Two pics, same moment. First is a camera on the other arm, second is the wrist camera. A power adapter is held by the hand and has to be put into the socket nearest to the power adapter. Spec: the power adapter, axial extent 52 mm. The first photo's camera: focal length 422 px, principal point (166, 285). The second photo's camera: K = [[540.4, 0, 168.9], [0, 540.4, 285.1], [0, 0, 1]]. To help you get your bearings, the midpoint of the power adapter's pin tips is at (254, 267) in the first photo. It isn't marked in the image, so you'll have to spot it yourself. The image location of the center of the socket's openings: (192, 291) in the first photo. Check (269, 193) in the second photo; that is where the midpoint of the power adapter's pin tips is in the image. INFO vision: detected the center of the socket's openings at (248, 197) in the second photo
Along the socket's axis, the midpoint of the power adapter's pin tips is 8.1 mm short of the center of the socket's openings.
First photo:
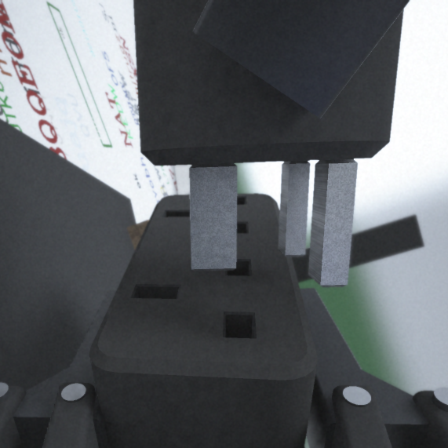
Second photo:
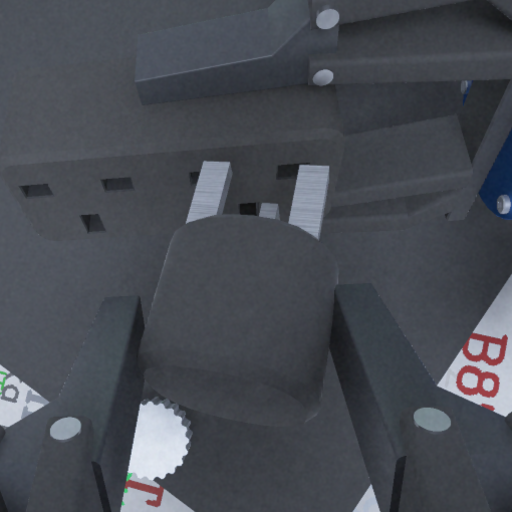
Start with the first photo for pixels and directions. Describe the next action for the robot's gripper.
Swing the power adapter's tail end 14° towards the camera, pivoting on its tip. Twist it 7° clockwise, as seen from its tail end. Move the power adapter 11.9 mm left and 4.7 mm away from the camera. Then guide it straight in.
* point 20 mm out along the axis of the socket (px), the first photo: (188, 198)
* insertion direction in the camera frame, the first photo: [0.06, 0.86, 0.50]
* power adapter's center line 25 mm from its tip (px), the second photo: (249, 283)
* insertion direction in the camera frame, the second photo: [0.01, -0.89, 0.46]
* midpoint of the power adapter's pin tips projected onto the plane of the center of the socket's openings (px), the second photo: (266, 166)
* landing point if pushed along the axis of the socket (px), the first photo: (252, 304)
